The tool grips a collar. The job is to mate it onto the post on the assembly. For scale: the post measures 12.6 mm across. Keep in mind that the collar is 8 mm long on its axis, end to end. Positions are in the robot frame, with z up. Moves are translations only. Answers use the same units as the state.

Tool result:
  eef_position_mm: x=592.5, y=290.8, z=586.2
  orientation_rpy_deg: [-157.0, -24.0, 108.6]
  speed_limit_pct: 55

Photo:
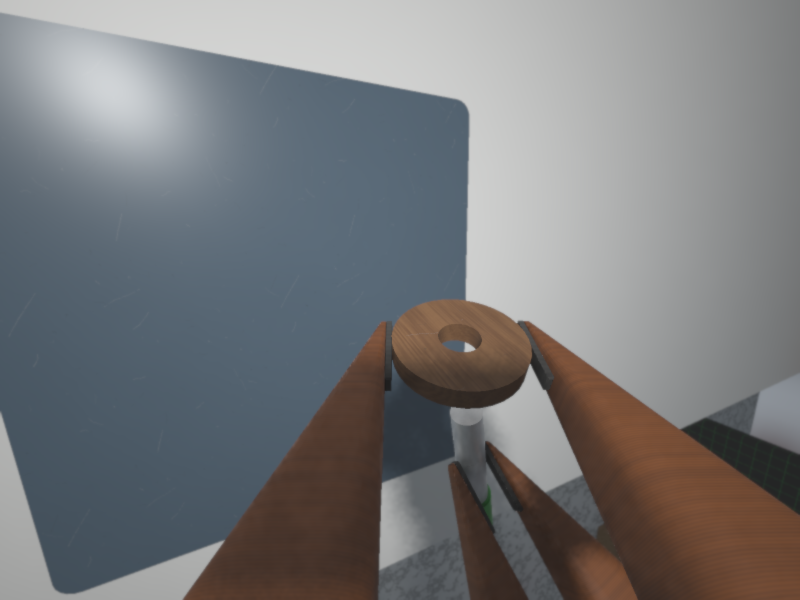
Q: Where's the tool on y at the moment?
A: 290.8
